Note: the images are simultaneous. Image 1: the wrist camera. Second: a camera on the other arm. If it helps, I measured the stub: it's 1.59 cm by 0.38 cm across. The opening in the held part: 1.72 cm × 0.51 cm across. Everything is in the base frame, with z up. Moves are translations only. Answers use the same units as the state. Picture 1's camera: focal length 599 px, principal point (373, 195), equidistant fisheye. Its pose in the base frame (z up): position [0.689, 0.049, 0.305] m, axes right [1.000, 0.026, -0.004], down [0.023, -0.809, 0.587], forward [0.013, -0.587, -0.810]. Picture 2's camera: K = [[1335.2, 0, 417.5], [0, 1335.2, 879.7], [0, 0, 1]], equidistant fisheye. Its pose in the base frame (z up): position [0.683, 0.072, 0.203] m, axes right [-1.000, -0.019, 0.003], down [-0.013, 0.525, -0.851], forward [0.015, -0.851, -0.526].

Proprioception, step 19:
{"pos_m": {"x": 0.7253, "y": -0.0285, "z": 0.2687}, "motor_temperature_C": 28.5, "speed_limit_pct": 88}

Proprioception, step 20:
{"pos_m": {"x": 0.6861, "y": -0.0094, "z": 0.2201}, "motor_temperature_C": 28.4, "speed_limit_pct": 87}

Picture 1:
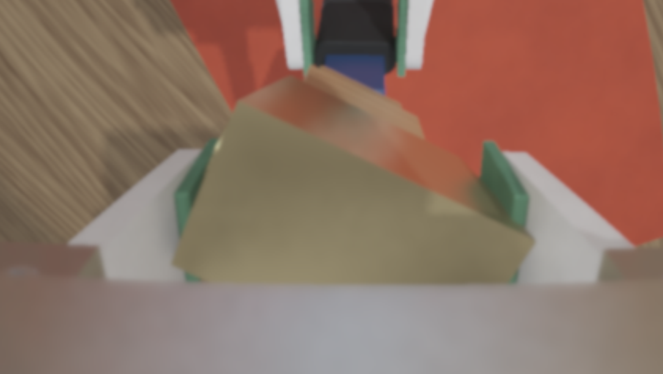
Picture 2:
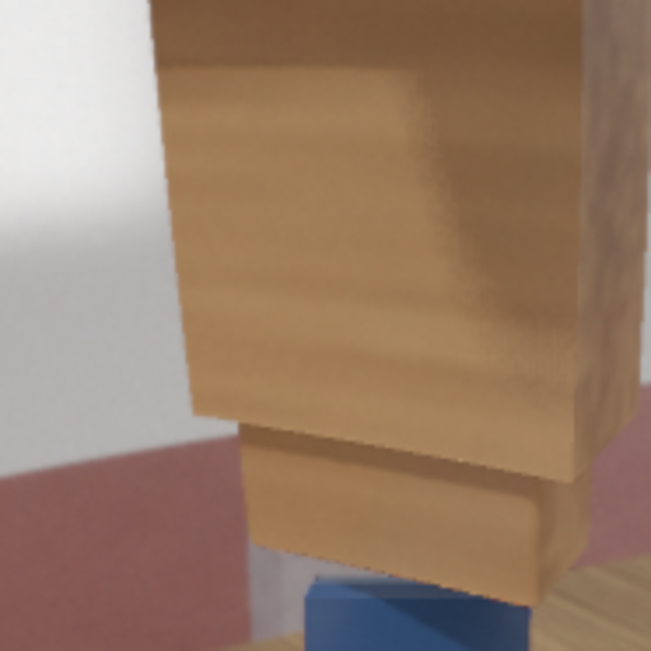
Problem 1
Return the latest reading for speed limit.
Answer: 87%
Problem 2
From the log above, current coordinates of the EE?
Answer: {"x": 0.6861, "y": -0.0094, "z": 0.2201}
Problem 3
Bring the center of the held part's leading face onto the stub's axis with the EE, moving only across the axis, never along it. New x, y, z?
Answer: {"x": 0.6861, "y": -0.0099, "z": 0.2201}
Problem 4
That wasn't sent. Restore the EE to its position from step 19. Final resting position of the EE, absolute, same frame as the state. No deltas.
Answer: {"x": 0.7253, "y": -0.0285, "z": 0.2687}
